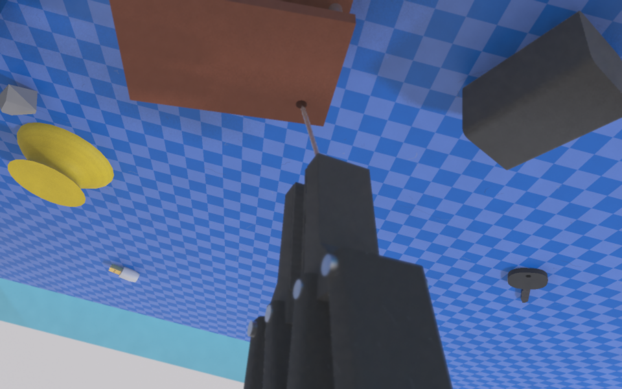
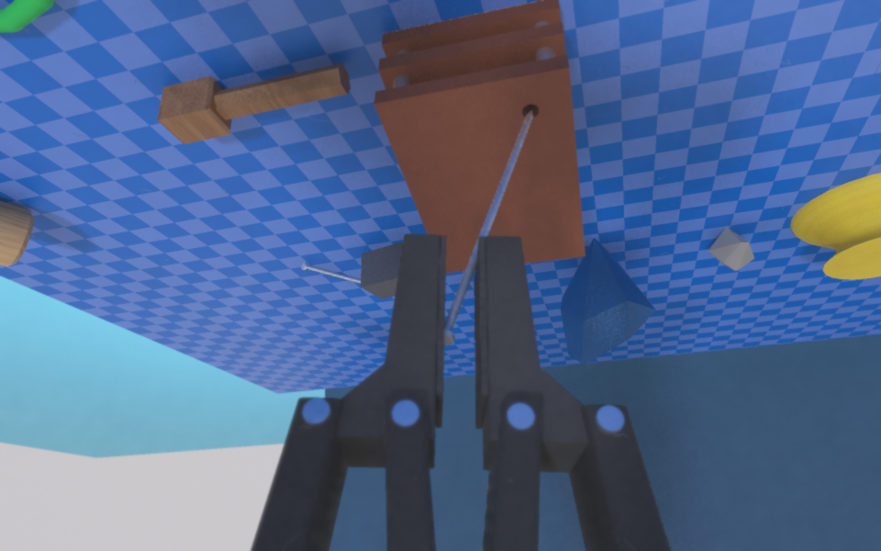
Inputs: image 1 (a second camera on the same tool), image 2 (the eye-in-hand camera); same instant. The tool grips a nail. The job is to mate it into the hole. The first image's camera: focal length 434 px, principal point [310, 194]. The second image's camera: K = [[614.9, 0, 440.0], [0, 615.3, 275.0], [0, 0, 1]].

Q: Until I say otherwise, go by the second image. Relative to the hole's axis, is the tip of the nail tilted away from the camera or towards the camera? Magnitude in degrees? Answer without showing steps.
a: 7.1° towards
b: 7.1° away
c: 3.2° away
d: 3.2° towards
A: b
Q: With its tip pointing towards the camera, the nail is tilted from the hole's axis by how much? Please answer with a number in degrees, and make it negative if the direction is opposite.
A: -7.1
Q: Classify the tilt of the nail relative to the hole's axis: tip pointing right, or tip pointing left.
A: right
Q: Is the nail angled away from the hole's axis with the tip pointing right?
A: yes
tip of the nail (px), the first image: [302, 105]
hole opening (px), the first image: [301, 104]
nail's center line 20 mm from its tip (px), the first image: [310, 132]
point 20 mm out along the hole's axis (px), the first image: [300, 141]
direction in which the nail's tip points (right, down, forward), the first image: [-0.17, -0.66, 0.73]
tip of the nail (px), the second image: [531, 110]
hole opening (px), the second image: [530, 111]
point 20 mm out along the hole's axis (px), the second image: [535, 164]
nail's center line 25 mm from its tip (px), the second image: [508, 169]
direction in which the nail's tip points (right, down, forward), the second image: [0.31, -0.74, 0.60]
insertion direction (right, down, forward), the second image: [0.02, -0.82, 0.58]
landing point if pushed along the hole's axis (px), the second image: [531, 110]
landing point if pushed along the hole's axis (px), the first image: [302, 105]
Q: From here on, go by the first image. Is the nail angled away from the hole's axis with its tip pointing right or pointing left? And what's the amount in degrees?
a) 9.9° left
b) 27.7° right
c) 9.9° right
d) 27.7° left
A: a
